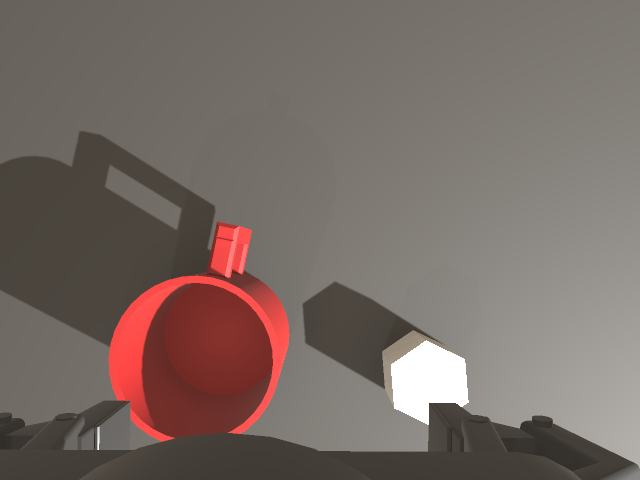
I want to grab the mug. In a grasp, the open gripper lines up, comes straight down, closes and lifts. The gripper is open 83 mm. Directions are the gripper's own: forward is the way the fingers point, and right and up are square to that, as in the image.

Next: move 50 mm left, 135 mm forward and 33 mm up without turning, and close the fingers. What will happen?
It's held firmly, and lifts cleanly.

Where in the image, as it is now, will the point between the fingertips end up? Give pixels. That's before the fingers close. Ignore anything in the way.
(205, 282)

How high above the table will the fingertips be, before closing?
60 mm
